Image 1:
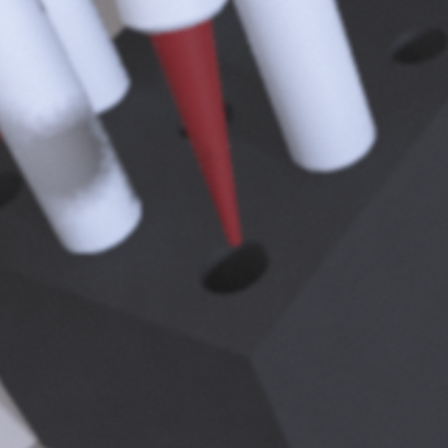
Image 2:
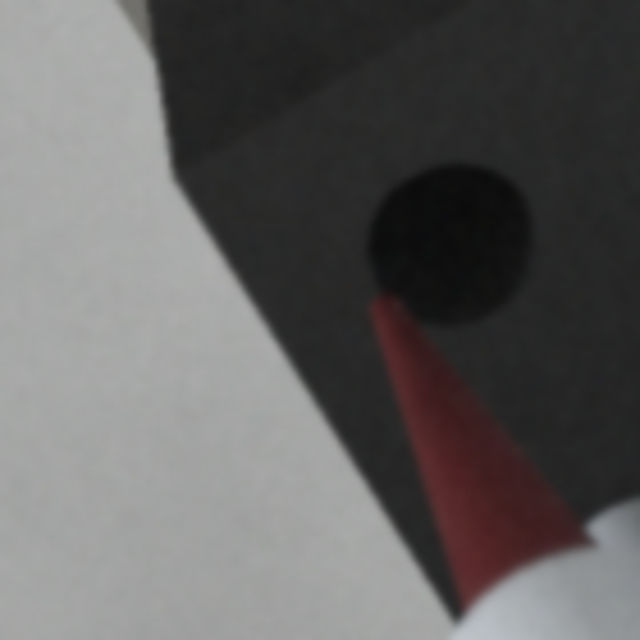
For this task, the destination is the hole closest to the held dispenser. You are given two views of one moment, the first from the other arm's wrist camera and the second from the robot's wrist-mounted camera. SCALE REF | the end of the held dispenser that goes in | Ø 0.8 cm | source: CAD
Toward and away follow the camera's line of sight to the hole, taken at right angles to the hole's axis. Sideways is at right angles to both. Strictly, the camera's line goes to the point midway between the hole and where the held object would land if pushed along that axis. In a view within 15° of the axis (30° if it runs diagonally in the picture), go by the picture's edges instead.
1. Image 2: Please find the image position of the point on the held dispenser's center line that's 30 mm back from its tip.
[554, 618]

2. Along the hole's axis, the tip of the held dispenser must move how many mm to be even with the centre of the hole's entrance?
8.1 mm

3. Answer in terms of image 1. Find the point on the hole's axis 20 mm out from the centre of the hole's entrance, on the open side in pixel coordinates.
[186, 159]

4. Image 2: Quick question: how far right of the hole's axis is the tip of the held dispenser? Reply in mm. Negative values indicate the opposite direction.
-5.0

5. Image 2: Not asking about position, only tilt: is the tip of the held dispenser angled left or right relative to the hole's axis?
left

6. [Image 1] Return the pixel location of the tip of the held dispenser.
[235, 242]

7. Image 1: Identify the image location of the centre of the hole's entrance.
[234, 266]

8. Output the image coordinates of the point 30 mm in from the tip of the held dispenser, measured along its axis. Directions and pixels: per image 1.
[182, 35]

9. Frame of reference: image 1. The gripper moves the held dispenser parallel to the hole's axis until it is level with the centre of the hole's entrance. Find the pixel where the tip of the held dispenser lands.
[253, 284]

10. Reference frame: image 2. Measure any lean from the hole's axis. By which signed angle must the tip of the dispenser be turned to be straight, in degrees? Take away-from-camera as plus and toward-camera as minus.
+11°

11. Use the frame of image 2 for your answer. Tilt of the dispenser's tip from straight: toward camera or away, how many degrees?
Toward, 11°

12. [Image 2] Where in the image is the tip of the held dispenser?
[384, 307]

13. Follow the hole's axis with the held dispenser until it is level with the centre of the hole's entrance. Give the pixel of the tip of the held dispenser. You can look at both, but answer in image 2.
[366, 261]

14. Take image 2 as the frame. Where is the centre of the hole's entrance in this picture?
[452, 246]

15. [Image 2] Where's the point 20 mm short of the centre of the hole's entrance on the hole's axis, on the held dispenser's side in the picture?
[515, 365]

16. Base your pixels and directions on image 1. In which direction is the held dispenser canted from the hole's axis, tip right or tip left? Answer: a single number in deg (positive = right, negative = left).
-8

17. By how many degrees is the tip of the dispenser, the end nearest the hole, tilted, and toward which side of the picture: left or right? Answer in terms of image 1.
8° to the left
